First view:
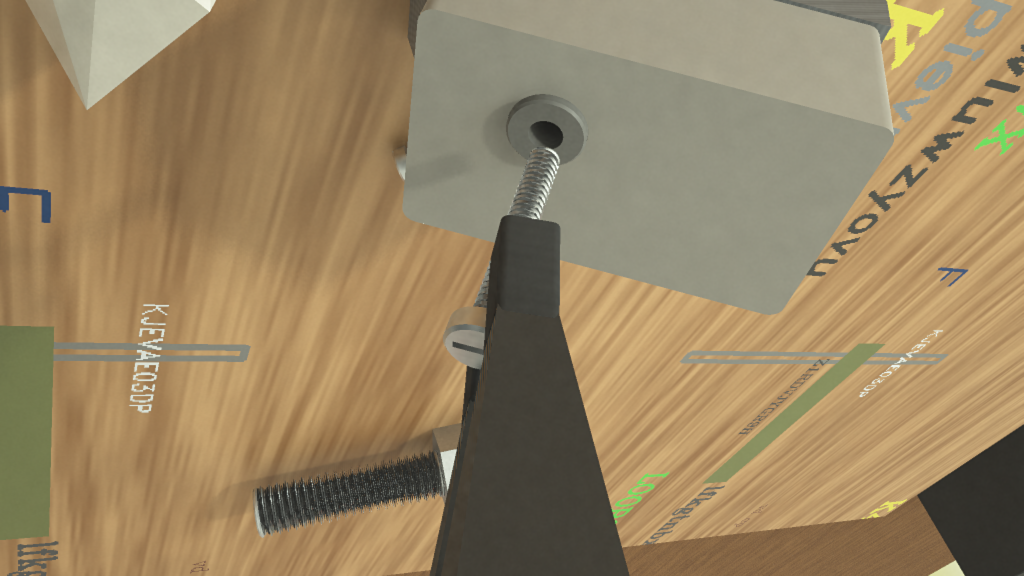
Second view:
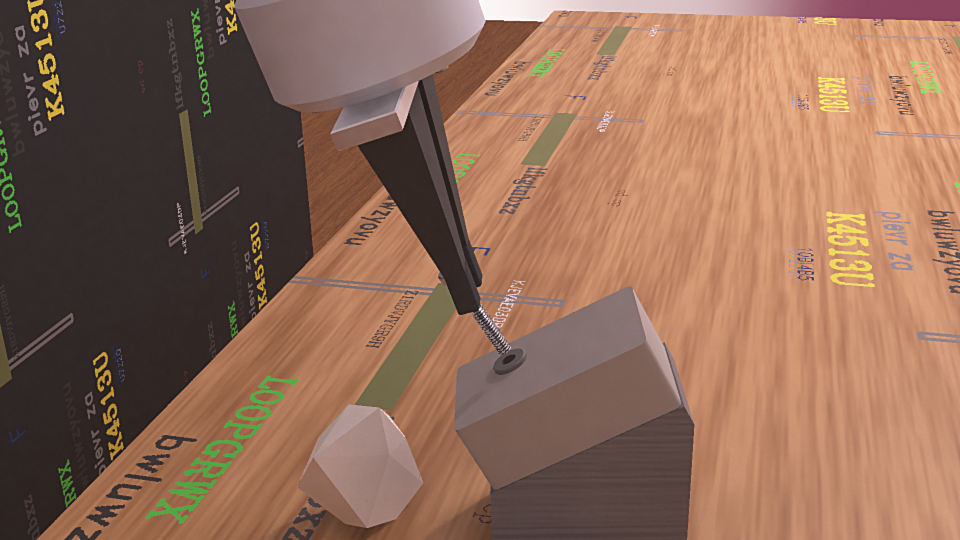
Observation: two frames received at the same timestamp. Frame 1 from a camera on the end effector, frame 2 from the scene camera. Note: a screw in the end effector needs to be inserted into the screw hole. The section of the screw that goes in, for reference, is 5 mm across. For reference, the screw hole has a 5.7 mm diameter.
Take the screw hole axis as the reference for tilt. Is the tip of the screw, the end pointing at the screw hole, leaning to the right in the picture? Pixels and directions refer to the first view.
Yes
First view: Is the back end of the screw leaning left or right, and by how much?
Left, 3°
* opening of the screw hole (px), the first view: (545, 135)
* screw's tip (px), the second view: (505, 350)
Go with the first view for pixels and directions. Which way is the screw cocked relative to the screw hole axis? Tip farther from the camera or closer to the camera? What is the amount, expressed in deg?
closer, 2 degrees
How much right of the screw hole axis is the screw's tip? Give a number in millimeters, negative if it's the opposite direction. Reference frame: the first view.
1
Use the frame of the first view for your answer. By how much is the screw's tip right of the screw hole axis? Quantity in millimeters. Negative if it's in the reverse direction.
1
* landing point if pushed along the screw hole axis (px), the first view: (549, 141)
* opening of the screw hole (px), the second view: (508, 359)
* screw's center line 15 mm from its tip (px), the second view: (483, 319)
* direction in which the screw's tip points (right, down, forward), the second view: [0.52, 0.77, 0.38]
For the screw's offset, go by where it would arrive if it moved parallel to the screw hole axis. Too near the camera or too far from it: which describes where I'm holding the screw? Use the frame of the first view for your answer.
Too far from it.
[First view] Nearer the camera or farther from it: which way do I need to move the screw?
Nearer the camera.
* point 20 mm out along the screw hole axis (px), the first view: (520, 222)
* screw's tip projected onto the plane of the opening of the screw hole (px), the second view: (510, 359)
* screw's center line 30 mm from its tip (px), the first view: (493, 303)
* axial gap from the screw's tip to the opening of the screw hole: 4 mm
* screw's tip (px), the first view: (545, 157)
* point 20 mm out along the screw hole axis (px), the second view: (481, 315)
